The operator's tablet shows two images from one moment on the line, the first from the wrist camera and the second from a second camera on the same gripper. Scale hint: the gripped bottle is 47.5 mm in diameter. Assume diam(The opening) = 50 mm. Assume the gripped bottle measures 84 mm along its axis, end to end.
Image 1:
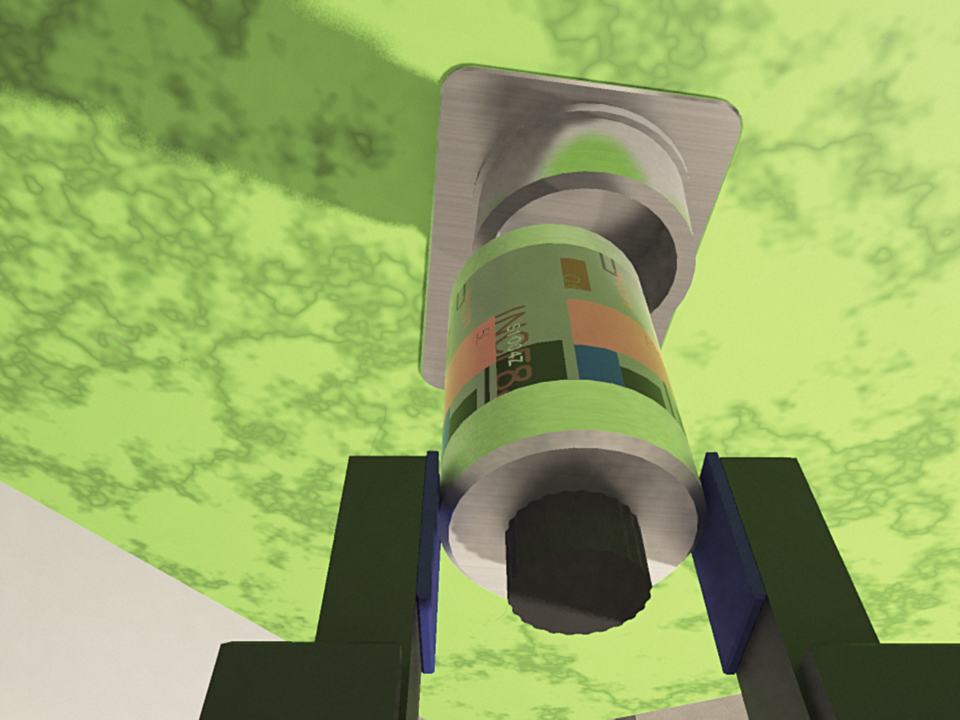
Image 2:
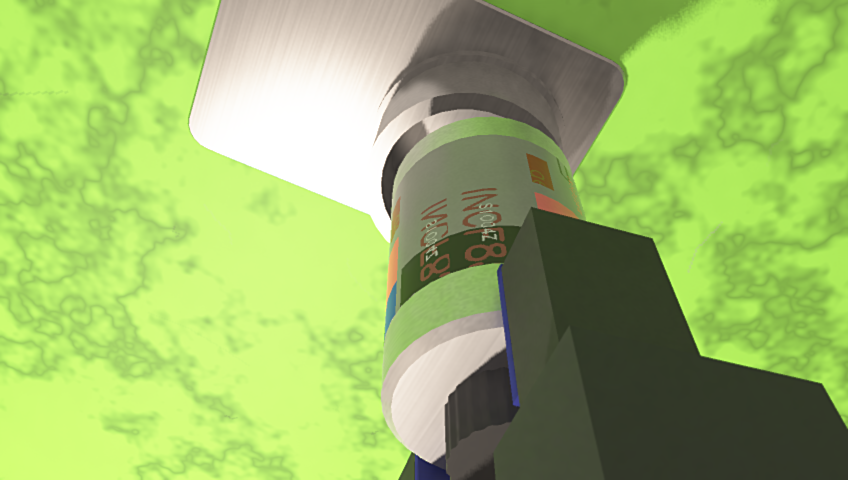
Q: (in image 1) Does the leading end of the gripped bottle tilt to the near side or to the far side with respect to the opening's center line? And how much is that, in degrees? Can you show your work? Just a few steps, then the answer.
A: If it were straight, the gripped bottle would be seen about 40° from end-on
It's seen about 35° from end-on
Its back end leans 40 - 35 = 5° to the near side, so its leading end points to the far side
Answer: 5° to the far side
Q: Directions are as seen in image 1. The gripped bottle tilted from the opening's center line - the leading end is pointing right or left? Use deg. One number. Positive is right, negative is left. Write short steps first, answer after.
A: Leading end at [544, 304]
50 mm back along its center line: [561, 446]
If it were straight, that would be at [539, 463]
The difference has a component of 22.0 px right
At about 5.0 px/mm, that's 22.0 / 5.0 = 4.4 mm
Its back end leans asin(4.4 / 50) = 5° that way, so its leading end points left
Answer: -5
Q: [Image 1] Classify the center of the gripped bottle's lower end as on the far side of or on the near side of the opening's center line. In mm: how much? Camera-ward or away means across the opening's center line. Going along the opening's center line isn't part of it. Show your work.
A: Image 1: leading end at [544, 304], opening at [581, 269]
Image 2: leading end at [482, 193], opening at [465, 190]
Let g be the gap along the axis, d the offset away from image 1's camera, and s the offset to the right in image 1
s ≈ -9.4 mm
In image 1 it looks 8.4 mm out along the axis: 0.61 g + 0.79 d + 0.03 s = 8.4
In image 2 it looks 4.6 mm across the axis (right is positive): -0.98 d - 0.21 s = 4.6
Solving: g = 17.7 mm, d = -2.7 mm
Answer: 2.7 mm to the near side
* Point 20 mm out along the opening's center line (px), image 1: [582, 318]
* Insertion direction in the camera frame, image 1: [0.08, -0.69, 0.72]
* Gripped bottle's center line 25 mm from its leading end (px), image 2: [489, 252]
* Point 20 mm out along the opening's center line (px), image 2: [463, 224]
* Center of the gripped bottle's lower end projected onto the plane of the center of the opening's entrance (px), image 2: [482, 164]
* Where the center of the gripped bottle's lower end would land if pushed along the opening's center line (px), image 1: [546, 261]
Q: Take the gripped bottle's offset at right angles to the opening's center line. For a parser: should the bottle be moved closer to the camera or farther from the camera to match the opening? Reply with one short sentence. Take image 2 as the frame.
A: It should be moved farther from the camera.
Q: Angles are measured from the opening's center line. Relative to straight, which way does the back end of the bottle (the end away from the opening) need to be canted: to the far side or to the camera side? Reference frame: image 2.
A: Camera side
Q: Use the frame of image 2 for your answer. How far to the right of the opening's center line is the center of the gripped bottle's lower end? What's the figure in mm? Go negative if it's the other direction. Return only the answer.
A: 4.8
